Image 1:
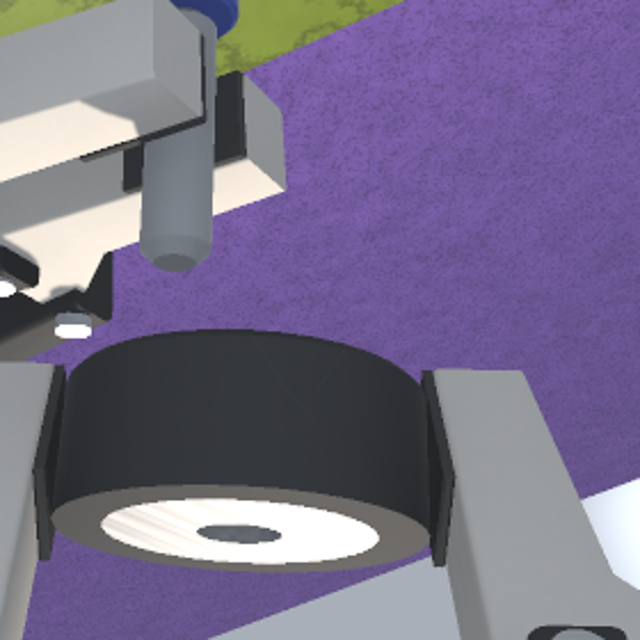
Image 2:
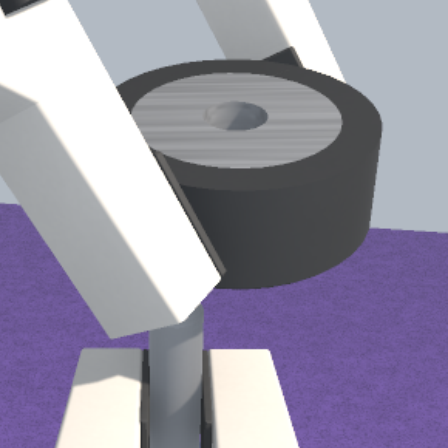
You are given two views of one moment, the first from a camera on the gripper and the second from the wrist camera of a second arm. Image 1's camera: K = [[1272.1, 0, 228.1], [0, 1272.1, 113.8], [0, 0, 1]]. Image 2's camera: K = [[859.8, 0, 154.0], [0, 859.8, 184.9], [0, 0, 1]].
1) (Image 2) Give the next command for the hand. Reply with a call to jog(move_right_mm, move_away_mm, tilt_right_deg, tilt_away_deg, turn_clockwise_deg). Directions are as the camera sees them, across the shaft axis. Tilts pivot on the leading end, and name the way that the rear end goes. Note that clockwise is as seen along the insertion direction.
jog(-6.6, -4.4, 1, 2, 0)

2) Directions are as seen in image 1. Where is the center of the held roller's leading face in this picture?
(245, 390)

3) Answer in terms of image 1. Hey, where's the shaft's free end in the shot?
(174, 263)

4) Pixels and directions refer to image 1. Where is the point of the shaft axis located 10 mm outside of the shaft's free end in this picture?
(170, 364)

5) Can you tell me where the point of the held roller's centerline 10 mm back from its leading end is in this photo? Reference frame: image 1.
(241, 499)

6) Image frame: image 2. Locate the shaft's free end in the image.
(176, 301)

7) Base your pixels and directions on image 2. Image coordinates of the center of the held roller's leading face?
(232, 210)

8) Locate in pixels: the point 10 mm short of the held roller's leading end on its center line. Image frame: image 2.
(234, 138)

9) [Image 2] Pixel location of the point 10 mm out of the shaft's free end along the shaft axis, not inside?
(177, 234)

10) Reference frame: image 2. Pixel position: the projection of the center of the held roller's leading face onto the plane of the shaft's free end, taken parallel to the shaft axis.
(228, 283)

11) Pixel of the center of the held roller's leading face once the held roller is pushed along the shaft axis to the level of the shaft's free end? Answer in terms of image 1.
(246, 280)
